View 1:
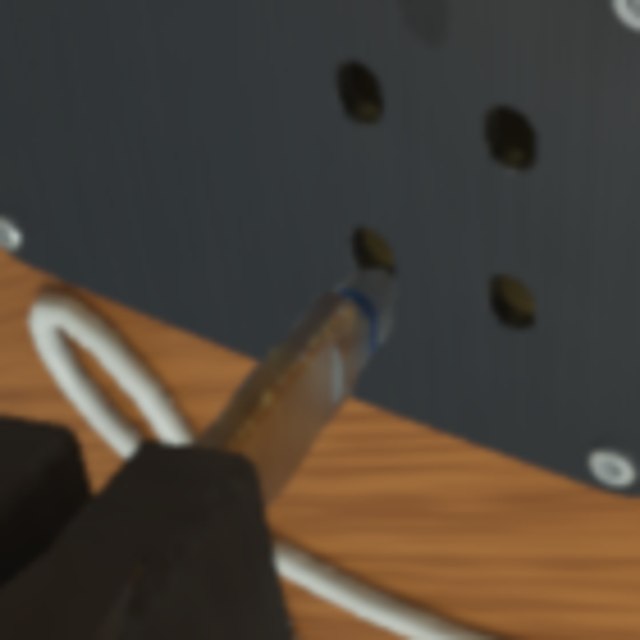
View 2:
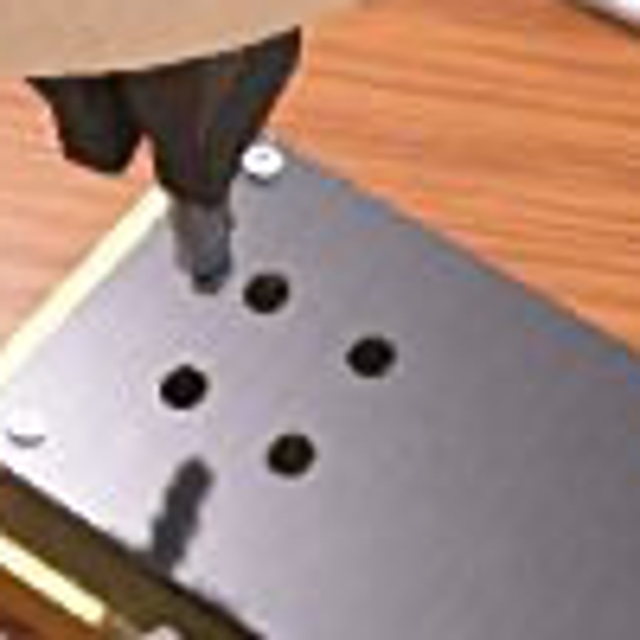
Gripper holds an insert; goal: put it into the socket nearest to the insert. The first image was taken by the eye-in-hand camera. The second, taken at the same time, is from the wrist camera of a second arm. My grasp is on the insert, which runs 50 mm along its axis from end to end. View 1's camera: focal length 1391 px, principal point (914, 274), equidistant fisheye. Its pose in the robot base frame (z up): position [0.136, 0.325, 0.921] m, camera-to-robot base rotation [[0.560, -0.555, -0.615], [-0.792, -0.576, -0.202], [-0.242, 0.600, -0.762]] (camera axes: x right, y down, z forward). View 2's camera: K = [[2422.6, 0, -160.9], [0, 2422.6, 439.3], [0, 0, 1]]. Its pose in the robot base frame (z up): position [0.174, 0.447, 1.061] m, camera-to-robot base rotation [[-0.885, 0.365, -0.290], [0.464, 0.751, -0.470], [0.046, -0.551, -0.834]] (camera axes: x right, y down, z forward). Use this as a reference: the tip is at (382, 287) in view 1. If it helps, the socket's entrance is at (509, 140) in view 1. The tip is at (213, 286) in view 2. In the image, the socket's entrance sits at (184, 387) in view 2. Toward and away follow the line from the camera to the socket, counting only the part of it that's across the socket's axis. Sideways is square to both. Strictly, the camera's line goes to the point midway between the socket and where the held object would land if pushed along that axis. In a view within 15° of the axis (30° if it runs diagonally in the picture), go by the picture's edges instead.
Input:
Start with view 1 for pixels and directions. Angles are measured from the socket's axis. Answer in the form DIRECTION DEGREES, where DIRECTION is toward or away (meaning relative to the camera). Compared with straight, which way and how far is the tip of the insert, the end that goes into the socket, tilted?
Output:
away 17
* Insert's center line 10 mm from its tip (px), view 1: (322, 360)
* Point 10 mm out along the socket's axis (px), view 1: (445, 214)
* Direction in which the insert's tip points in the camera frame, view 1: [0.04, -0.44, 0.90]
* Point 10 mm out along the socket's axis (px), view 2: (199, 334)
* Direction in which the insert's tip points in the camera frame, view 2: [0.22, 0.45, 0.86]
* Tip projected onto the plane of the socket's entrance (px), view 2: (184, 389)
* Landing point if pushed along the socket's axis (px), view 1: (507, 137)
